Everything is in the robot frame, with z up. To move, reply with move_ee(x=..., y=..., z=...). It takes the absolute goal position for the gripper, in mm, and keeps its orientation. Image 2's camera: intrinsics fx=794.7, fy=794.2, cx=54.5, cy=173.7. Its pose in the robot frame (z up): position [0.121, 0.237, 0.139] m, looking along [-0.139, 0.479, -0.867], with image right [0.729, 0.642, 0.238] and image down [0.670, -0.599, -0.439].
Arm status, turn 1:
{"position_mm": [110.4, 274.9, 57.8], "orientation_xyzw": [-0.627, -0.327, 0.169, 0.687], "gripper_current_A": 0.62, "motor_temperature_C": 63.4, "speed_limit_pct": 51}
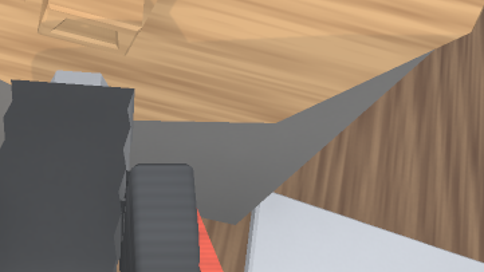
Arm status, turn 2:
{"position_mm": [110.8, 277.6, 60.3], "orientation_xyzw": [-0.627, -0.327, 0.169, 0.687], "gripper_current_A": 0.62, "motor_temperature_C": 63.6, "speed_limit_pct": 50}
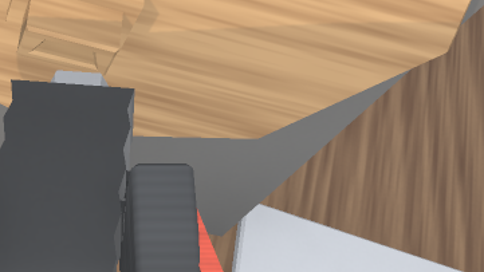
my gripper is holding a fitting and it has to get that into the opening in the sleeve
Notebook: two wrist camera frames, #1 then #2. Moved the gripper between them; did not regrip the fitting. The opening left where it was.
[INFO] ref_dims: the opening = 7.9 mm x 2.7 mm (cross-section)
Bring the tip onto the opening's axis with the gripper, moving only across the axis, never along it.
move_ee(x=109.0, y=276.4, z=61.3)
